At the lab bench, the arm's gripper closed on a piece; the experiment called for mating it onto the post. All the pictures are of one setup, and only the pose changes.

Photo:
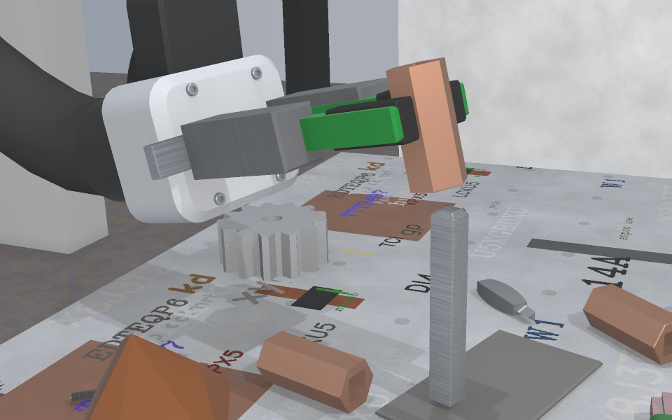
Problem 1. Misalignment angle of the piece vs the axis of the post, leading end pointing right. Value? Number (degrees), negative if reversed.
+12
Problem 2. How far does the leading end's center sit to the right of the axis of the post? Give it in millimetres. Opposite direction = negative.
-4
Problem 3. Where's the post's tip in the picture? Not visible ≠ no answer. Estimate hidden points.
(449, 208)

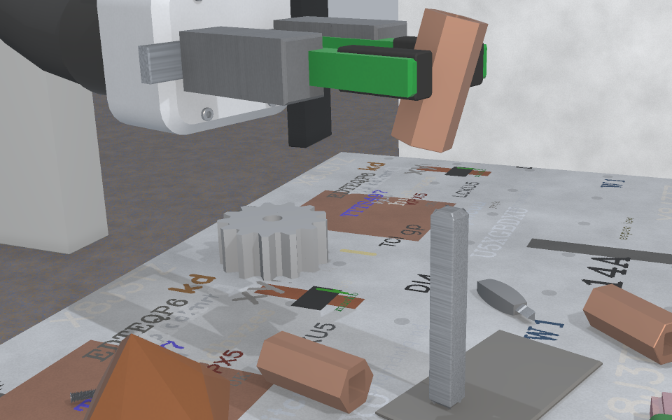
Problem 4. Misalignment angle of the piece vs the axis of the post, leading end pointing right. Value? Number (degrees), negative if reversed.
-15
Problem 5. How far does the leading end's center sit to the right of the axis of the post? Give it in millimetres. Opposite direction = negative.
-9
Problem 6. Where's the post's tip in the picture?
(449, 208)

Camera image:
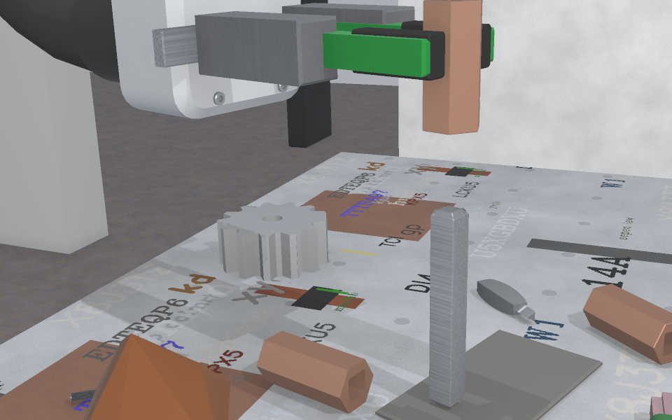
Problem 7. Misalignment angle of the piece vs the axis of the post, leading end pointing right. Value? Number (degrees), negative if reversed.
0
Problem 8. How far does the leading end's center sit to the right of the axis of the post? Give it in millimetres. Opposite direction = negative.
0
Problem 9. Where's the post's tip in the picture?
(449, 208)

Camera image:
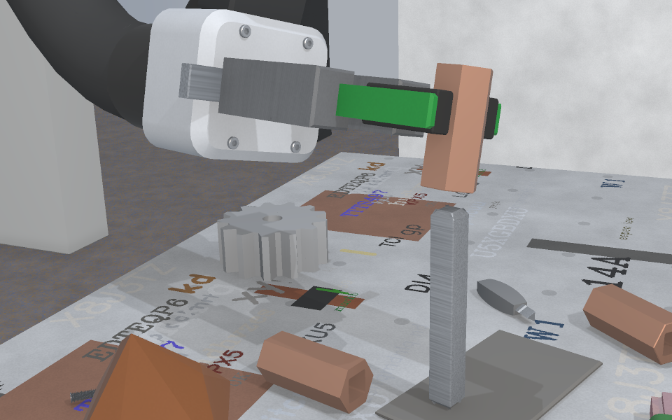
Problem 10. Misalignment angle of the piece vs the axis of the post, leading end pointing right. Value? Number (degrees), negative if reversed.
-7
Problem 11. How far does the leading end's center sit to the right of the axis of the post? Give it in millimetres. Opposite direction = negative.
-1
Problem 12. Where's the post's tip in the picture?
(449, 208)

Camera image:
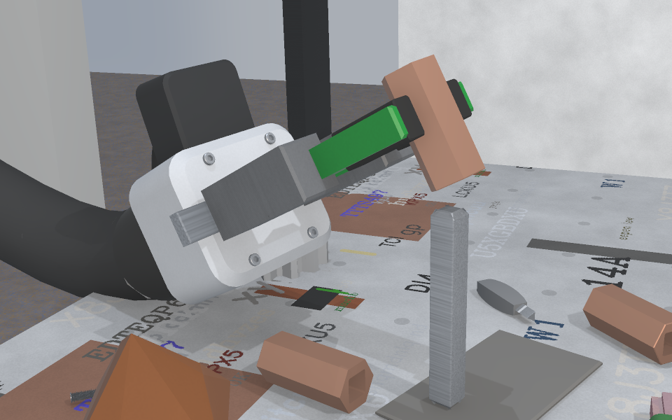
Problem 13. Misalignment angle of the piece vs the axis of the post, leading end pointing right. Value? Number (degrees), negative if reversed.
+25
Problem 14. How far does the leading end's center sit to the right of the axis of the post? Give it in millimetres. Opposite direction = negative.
+3
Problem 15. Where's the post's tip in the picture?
(449, 208)

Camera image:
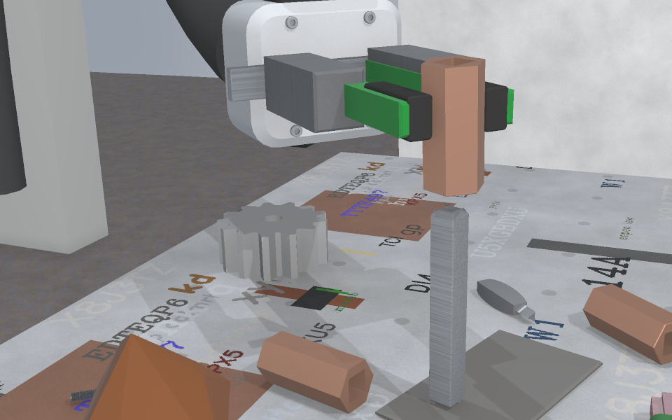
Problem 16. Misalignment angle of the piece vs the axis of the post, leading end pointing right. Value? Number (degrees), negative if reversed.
+1
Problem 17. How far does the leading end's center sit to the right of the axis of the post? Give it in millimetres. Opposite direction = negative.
+1
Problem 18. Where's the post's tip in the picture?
(449, 208)

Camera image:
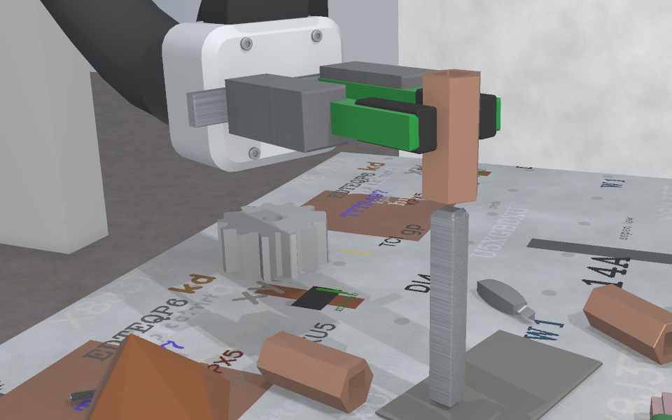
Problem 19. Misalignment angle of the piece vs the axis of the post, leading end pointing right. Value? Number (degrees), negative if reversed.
0
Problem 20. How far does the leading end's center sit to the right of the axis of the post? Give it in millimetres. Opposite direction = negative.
0
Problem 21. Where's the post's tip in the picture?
(449, 208)

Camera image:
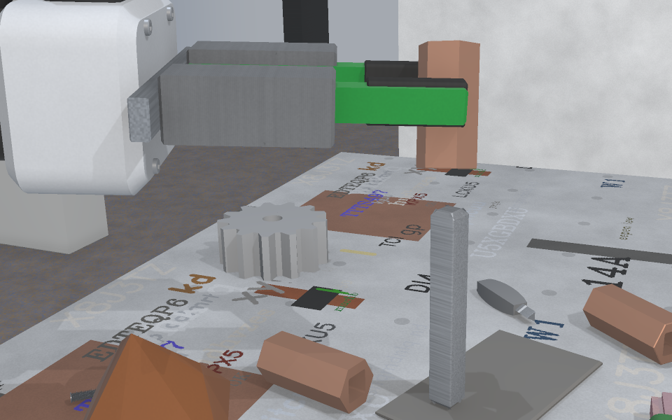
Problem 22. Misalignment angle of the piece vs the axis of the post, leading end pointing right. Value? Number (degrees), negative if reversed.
-1
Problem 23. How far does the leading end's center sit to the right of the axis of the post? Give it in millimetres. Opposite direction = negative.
-1
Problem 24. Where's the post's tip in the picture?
(449, 208)
